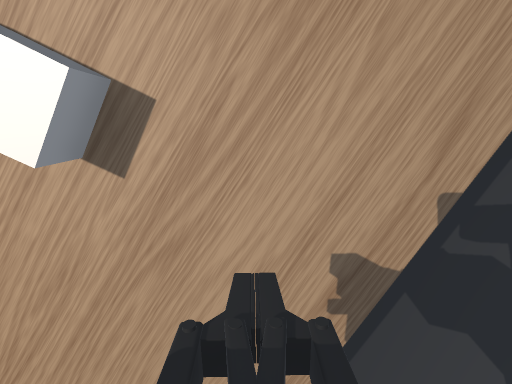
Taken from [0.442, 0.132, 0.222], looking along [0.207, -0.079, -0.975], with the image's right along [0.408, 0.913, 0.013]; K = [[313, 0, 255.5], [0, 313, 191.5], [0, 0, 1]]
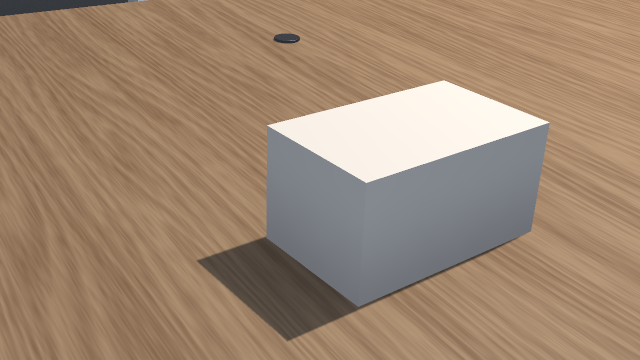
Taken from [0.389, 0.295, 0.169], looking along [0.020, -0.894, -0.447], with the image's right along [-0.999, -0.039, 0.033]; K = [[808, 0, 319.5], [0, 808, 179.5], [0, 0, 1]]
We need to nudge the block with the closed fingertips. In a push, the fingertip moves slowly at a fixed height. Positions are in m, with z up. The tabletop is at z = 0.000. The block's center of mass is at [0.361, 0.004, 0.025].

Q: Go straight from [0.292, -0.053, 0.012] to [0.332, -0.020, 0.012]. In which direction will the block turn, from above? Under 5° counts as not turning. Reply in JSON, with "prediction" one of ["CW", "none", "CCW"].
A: {"prediction": "none"}
